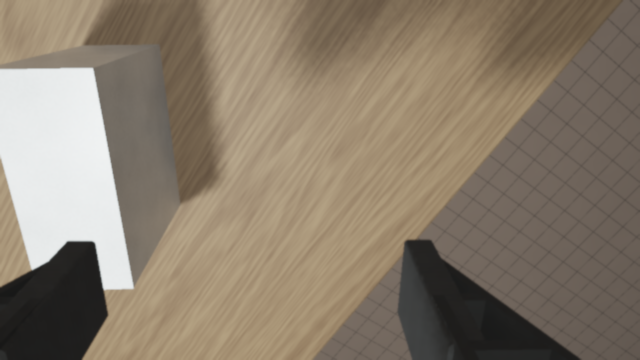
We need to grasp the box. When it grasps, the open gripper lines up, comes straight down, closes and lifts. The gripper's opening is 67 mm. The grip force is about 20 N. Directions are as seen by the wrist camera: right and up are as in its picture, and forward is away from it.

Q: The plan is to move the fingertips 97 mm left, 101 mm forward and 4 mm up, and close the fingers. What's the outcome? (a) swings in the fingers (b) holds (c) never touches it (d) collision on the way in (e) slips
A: d
